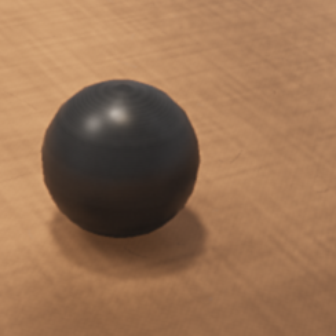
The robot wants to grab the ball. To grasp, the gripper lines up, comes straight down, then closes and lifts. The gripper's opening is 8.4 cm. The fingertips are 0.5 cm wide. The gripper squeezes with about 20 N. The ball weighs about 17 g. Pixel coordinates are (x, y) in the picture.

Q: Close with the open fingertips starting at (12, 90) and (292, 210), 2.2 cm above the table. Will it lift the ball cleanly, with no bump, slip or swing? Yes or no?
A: Yes
